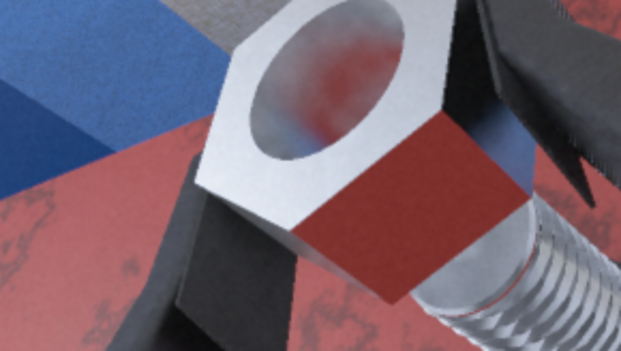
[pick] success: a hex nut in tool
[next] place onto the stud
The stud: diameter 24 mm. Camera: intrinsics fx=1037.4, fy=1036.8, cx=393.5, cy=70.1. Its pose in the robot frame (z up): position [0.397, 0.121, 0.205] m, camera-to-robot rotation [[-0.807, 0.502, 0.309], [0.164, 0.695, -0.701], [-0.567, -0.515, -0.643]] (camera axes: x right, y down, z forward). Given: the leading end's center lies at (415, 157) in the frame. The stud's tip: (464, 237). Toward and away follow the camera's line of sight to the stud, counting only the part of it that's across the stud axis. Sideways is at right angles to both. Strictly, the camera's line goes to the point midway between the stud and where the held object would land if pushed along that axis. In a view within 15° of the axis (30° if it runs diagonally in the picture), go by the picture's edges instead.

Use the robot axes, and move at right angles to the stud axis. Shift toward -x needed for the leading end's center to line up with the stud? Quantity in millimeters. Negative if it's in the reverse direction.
-2.8
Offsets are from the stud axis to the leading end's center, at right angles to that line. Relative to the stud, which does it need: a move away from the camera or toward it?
toward
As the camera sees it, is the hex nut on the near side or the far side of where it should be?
the far side
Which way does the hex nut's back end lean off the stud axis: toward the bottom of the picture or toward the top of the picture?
Up
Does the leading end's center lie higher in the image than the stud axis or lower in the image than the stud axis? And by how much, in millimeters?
4.5 mm higher
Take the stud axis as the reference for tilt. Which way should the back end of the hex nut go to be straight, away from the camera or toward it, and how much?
Toward the camera, 3 degrees.
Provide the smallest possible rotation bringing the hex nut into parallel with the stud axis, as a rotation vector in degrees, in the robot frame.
[-4, 0, 0]
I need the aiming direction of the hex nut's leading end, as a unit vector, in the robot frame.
[0.00, 0.07, -1.00]
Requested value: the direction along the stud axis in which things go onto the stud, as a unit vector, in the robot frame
[0.00, 0.00, -1.00]
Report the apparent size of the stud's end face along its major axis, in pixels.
150
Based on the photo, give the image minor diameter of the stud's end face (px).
113
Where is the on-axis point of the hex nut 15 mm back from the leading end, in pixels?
(350, 98)
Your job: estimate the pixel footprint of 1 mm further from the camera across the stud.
5.3
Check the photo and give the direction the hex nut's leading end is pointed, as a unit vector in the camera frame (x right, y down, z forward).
[0.58, 0.56, 0.59]
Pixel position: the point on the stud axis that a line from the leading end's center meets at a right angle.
(404, 191)
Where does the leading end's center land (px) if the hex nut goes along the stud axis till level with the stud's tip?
(474, 206)
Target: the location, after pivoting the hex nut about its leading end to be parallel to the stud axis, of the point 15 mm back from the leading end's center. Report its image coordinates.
(351, 103)
